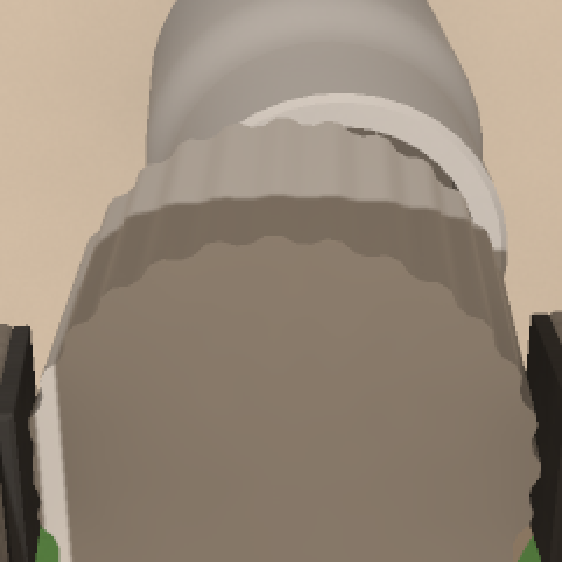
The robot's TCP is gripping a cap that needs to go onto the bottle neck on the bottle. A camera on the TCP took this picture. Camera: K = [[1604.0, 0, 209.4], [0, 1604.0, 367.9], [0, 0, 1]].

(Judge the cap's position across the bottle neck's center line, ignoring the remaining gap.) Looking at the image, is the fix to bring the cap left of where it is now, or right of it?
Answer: The fix is to bring it right.

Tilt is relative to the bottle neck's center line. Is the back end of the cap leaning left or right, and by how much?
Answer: Left, 4°
